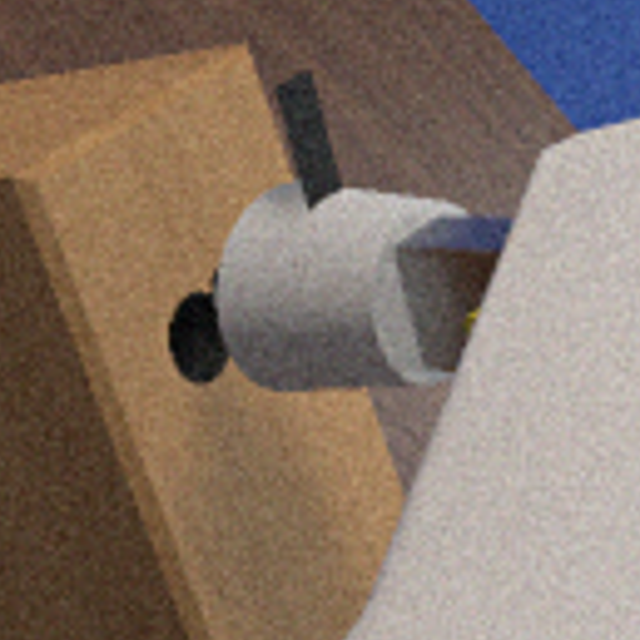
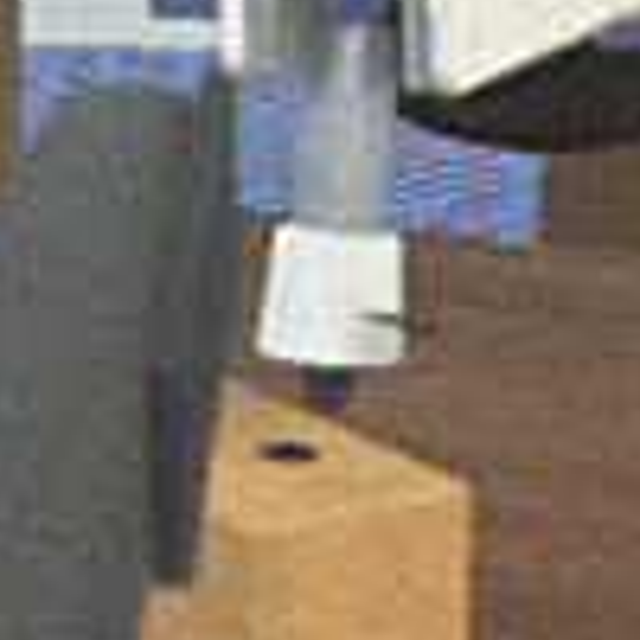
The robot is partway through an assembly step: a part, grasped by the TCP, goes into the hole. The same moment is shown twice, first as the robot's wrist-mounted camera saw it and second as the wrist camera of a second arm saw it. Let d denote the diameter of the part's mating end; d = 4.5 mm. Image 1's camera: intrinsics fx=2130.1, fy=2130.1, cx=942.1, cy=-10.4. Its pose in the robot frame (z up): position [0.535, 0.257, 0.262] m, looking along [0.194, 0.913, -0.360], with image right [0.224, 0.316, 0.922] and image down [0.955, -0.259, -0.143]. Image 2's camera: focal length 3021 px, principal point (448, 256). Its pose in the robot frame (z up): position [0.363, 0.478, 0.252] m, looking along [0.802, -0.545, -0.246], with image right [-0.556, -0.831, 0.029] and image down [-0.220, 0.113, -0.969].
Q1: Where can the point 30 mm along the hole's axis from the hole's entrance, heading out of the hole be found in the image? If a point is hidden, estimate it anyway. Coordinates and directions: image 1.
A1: (639, 291)
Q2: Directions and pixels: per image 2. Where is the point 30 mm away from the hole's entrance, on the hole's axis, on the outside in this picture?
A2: (295, 101)
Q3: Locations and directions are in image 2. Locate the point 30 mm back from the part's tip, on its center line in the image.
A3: (351, 51)
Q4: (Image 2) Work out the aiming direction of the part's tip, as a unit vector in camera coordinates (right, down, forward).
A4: [-0.08, 0.99, 0.11]
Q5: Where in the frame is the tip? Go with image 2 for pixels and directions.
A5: (324, 413)
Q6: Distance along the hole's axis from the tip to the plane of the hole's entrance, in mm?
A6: 4 mm
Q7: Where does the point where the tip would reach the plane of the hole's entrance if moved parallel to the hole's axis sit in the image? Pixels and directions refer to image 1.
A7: (170, 290)
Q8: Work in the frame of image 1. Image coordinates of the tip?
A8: (228, 283)
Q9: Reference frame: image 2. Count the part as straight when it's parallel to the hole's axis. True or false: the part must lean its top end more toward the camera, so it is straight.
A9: True
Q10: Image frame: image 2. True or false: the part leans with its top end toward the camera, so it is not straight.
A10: False
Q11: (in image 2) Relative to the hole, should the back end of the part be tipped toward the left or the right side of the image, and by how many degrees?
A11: Toward the left side, 3 degrees
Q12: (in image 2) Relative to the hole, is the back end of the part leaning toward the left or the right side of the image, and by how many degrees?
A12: Toward the right side, 3 degrees
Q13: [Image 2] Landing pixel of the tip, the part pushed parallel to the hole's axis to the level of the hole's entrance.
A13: (323, 462)
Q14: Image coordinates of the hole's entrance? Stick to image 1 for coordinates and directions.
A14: (201, 337)
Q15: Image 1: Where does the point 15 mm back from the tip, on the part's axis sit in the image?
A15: (432, 292)
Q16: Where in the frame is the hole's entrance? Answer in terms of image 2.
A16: (289, 452)
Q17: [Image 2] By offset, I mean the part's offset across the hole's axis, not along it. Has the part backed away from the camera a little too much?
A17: No
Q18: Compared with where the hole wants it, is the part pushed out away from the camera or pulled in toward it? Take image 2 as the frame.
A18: Pulled in
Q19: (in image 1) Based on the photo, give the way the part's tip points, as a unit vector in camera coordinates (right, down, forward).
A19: [-0.90, 0.03, 0.44]
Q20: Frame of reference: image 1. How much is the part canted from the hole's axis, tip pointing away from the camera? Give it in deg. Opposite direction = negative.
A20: 5
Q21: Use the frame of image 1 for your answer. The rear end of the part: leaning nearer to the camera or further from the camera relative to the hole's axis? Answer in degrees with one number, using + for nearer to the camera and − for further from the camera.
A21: 5
